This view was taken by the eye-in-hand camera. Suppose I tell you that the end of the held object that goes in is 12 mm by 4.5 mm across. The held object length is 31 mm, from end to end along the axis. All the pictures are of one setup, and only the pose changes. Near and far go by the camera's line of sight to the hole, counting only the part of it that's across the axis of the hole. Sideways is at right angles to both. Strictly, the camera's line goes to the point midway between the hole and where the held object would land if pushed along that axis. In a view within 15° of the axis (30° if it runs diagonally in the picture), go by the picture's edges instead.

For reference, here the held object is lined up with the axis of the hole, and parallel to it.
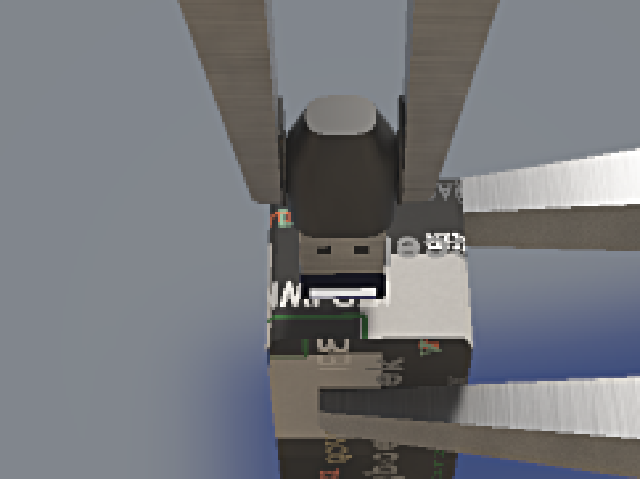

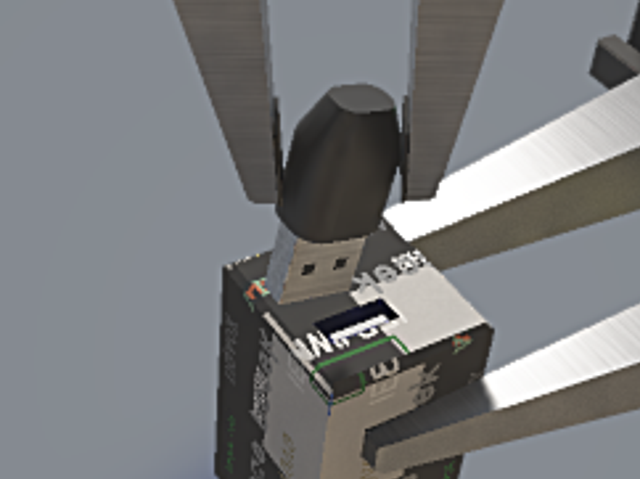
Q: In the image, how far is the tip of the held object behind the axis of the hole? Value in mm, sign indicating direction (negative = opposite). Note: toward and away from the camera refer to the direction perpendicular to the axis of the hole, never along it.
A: -5.9

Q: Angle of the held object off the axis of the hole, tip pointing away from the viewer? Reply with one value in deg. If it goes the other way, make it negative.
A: -6

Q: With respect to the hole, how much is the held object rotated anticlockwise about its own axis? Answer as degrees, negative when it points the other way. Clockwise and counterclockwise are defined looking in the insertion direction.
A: -1

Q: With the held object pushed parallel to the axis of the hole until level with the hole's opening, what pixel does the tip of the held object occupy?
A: (301, 340)

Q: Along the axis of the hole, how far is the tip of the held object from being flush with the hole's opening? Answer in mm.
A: 10.2 mm

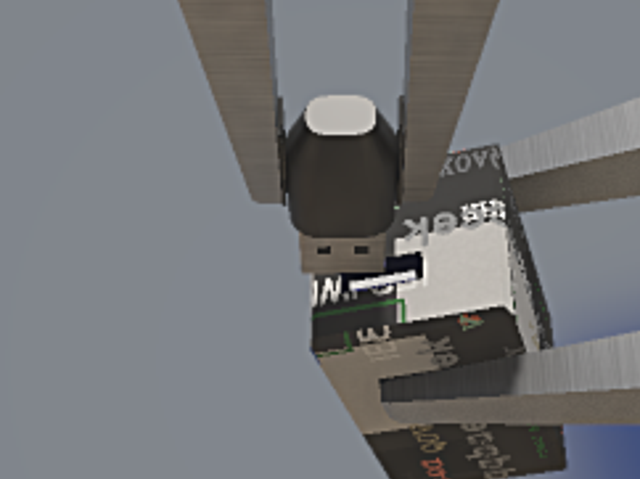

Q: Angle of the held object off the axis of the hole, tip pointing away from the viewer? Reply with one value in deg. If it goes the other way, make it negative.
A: 6

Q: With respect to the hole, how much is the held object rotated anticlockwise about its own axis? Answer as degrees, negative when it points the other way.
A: 0

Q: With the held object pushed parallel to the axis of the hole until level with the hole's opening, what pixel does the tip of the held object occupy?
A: (351, 278)

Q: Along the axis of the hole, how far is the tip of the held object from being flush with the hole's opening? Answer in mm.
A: 4.4 mm

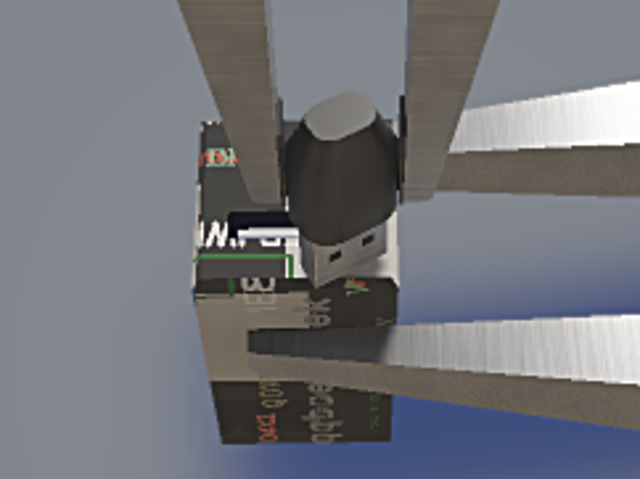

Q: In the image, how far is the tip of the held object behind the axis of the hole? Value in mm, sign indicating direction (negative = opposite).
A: -7.6

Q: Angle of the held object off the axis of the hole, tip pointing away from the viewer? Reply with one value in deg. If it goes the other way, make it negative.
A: -1

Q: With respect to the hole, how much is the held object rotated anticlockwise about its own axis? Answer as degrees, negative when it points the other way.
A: 30

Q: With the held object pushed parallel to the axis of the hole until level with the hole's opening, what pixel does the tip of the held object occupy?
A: (344, 264)

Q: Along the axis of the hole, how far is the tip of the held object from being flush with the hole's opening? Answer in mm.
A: 1.1 mm

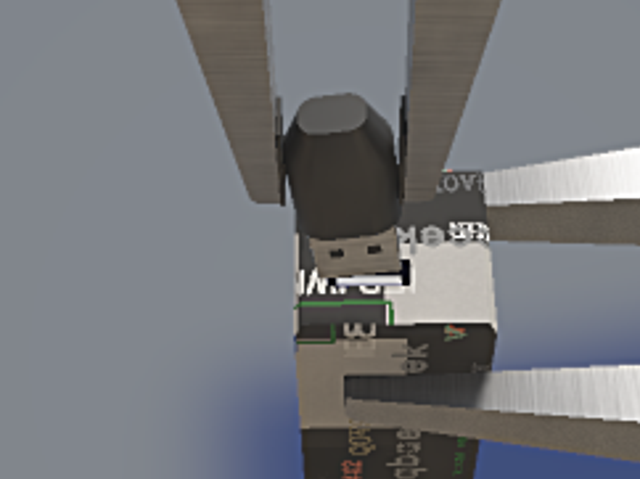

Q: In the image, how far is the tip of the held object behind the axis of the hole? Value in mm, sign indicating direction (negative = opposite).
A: -3.9

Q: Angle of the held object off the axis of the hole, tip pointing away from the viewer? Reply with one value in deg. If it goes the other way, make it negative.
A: 0

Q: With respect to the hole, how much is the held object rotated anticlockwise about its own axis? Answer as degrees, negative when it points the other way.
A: 2

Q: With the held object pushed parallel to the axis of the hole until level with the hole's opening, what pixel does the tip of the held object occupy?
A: (359, 293)

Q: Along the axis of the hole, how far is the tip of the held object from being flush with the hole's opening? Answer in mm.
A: 7.5 mm

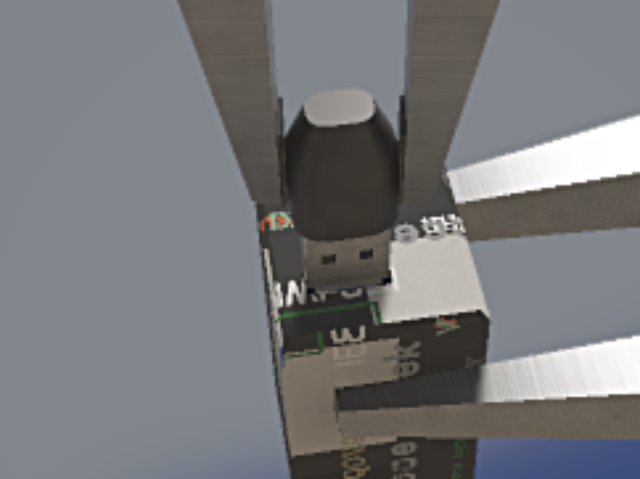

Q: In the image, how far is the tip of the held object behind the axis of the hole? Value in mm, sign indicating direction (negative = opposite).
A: 0.0

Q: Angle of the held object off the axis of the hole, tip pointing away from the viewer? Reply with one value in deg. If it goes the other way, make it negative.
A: 0

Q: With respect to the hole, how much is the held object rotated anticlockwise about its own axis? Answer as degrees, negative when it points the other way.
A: 0

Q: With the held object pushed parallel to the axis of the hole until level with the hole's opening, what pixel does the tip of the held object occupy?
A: (346, 276)

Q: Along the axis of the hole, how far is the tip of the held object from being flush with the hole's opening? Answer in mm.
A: 0.9 mm
